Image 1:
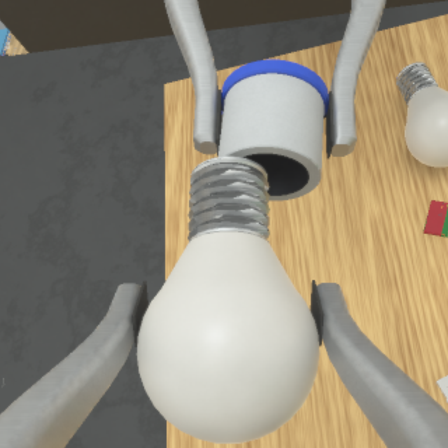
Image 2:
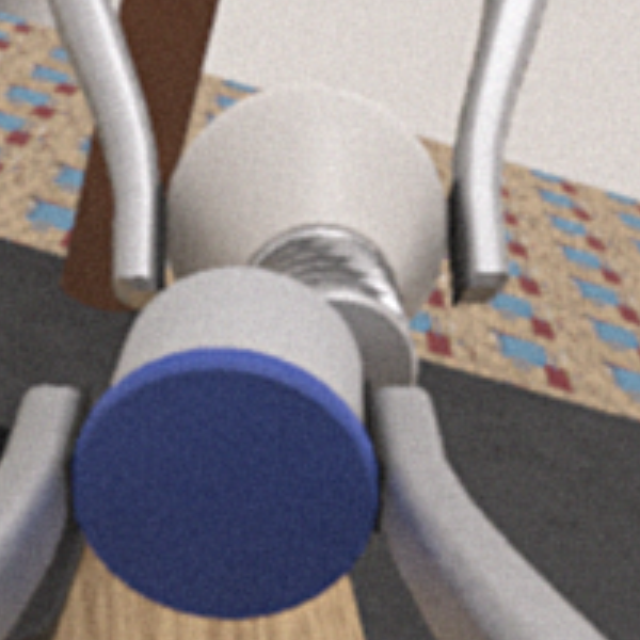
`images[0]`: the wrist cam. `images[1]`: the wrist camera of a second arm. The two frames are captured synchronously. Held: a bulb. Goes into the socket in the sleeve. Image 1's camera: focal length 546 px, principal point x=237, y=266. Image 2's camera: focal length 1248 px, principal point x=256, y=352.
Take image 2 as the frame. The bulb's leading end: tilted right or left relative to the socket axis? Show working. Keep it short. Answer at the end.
Leading end at x=331, y=373
50 mm back along its center line: x=307, y=243
If it were straight, that would be at x=333, y=243
The difference has a component of 25.9 px left
At about 5.61 px/mm, that's 25.9 / 5.61 = 4.6 mm
Its rear end leans asin(4.6 / 50) = 5° that way, so its leading end points right
Answer: Right

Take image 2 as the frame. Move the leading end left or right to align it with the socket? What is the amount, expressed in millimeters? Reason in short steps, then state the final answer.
Leading end at x=331, y=373, socket at x=241, y=376
Gap along the axis ≈ 1.2 mm
Pushed straight in, it lands at x=331, y=377
Its miss has a component of 89.0 px right
Scale that way ≈ 7.03 px/mm
Offset = 89.0 / 7.03 = 12.7 mm
Answer: 12.7 mm left

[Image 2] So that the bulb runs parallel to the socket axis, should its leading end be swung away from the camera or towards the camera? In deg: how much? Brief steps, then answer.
Leading end at x=331, y=373
50 mm back along its center line: x=307, y=243
If it were straight, that would be at x=333, y=243
The difference has a component of 1.8 px away from the camera
At about 5.22 px/mm, that's 1.8 / 5.22 = 0.3 mm
Its rear end leans asin(0.3 / 50) = 0° that way
Answer: 0°

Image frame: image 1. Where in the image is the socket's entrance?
x=268, y=176

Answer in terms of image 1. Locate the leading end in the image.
x=229, y=176

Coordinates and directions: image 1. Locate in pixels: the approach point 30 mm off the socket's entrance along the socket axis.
x=261, y=261

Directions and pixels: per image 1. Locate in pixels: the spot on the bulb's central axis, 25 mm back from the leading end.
x=229, y=246

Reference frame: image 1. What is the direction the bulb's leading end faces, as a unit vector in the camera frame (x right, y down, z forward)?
[0.00, -0.93, 0.37]

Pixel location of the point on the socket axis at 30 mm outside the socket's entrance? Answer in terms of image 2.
x=255, y=290

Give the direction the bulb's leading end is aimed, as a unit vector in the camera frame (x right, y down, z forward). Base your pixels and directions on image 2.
[0.03, 0.45, -0.89]

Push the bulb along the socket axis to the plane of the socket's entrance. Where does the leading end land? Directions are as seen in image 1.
x=229, y=173

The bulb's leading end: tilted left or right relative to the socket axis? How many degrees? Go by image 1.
5° left

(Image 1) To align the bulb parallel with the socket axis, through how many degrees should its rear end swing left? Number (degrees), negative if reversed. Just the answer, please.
5
